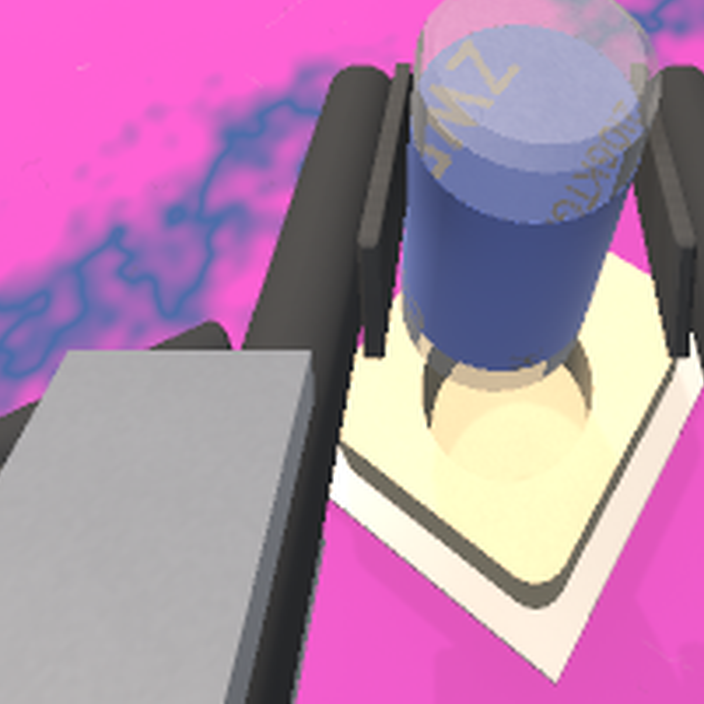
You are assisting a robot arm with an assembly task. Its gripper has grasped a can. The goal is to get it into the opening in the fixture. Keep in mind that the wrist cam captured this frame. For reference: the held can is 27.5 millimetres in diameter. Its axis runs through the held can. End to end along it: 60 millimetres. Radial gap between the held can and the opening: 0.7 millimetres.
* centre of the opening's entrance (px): (507, 384)
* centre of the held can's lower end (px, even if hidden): (491, 301)
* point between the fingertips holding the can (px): (520, 108)
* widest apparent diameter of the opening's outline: 183 px
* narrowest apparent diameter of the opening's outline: 171 px
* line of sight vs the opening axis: 17.2°
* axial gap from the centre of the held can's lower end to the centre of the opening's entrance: 28 mm
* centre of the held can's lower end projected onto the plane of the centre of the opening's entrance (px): (497, 365)
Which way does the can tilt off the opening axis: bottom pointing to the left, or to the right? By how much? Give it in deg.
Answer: left, 7.3°
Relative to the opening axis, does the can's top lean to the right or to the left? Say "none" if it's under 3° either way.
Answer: right
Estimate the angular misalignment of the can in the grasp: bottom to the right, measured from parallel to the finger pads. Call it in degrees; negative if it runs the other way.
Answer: -5.6
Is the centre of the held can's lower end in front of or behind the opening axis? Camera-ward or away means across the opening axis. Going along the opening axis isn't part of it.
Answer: behind
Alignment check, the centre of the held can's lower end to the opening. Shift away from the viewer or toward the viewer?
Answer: toward
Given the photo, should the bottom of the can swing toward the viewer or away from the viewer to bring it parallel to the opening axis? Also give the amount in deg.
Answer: away, 3.4°
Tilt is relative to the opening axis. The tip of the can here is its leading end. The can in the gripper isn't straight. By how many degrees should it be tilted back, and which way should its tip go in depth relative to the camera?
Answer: 3.4°, tip away from the camera
